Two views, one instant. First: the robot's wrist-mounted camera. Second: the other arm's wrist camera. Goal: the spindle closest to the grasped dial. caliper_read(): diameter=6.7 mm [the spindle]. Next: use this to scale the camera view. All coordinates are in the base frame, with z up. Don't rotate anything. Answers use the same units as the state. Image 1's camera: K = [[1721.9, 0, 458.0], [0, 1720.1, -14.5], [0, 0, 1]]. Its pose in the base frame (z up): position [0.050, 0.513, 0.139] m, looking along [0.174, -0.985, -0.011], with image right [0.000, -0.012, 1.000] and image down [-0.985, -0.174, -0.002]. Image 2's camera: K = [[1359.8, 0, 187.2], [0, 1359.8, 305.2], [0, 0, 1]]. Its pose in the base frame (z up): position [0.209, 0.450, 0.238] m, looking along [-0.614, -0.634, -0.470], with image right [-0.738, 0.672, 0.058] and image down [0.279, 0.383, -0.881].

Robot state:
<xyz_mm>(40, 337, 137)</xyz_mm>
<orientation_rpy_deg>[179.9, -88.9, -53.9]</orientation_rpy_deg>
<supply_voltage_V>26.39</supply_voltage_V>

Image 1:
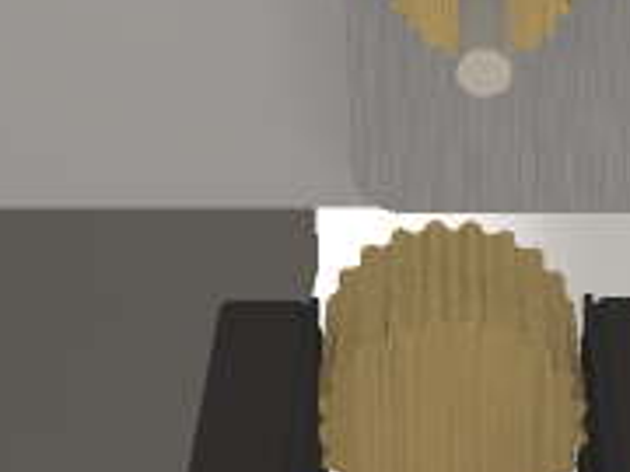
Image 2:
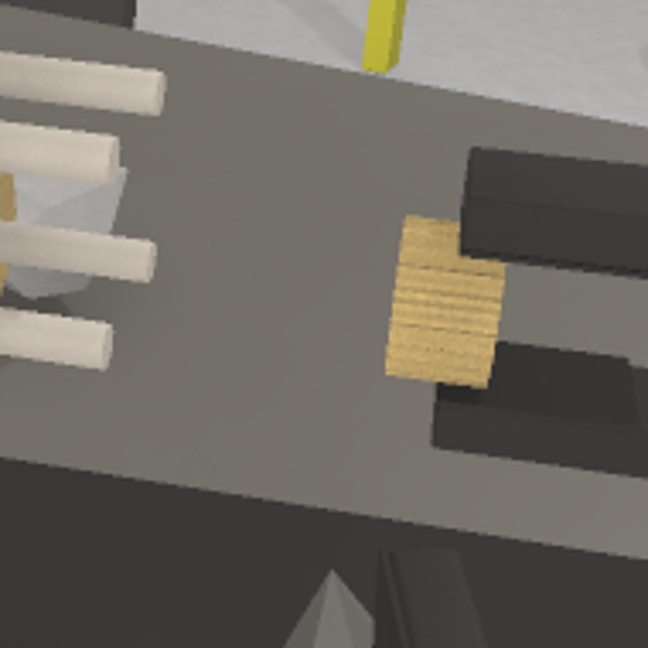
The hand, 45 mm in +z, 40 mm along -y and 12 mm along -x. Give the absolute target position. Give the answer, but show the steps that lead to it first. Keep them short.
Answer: Now at (40, 337, 137)
Move by (-12, -40, 45)
x: 40 - 12 = 28
y: 337 - 40 = 297
z: 137 + 45 = 182
Answer: (28, 297, 182)
